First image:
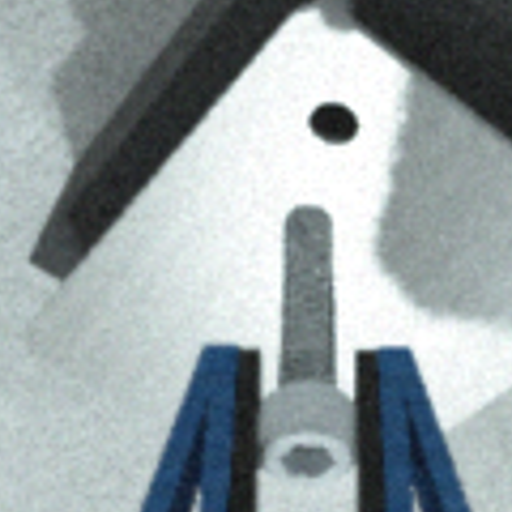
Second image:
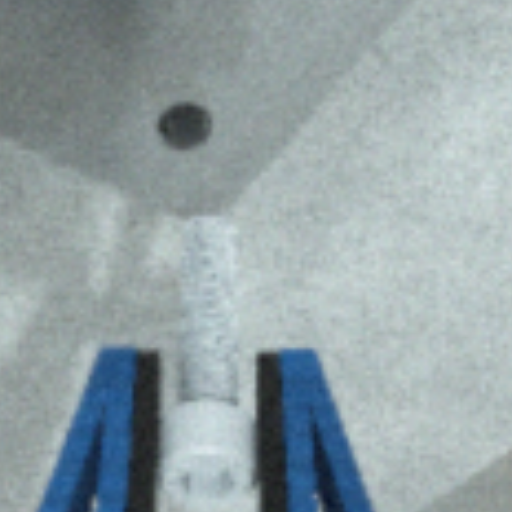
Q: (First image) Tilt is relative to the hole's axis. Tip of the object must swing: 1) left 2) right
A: 2

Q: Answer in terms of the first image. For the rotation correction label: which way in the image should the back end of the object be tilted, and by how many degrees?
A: Left, 8.3°

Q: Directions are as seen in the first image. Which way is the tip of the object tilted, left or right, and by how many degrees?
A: Left, 8.3 degrees
